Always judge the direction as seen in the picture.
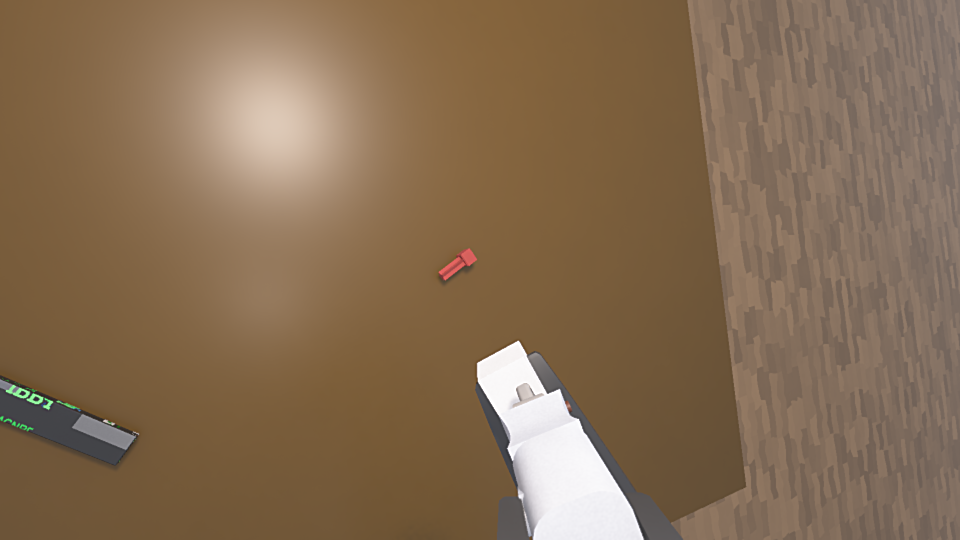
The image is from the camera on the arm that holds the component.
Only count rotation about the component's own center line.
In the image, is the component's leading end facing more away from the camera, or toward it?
Away
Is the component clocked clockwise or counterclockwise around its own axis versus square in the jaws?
Counterclockwise
